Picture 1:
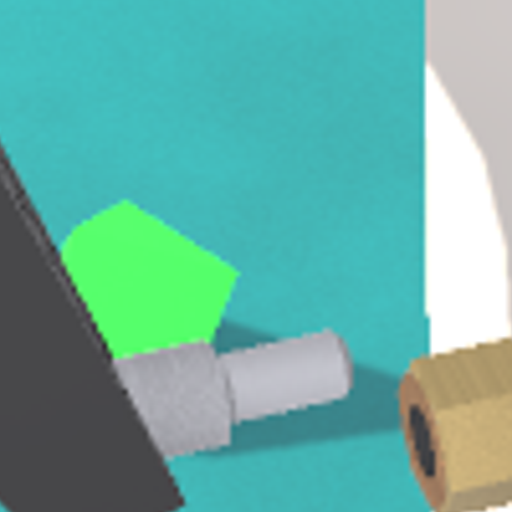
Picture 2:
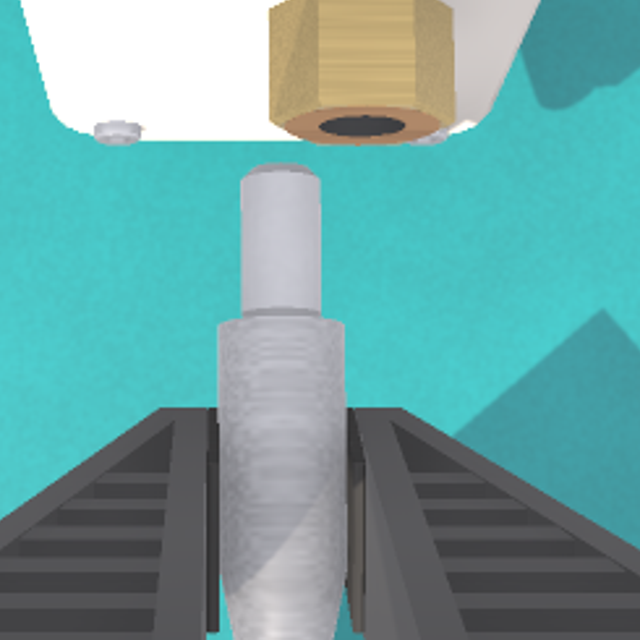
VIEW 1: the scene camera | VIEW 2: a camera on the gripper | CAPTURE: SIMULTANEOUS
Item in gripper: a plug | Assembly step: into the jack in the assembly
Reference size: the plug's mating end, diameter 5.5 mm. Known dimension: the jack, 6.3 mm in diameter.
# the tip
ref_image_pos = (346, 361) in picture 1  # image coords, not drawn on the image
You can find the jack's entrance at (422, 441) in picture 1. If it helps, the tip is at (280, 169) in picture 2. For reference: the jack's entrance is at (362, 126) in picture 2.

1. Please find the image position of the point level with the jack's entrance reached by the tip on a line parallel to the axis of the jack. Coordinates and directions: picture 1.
(397, 349)
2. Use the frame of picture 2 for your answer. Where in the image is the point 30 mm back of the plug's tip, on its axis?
(283, 610)
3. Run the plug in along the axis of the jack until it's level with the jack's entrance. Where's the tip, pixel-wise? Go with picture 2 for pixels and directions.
(280, 108)
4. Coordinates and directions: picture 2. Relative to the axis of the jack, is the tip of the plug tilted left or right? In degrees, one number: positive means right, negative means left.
0
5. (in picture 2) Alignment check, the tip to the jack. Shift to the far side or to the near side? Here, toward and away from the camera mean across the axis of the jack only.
far side
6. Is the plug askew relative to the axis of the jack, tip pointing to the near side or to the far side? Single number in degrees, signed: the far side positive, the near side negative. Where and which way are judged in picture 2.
0
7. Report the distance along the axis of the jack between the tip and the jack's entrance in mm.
4.3 mm
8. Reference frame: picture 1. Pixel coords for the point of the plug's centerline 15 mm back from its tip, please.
(166, 402)
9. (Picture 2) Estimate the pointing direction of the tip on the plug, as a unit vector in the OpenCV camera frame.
[0.00, -0.97, 0.24]
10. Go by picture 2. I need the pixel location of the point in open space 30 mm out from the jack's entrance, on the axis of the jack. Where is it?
(369, 549)
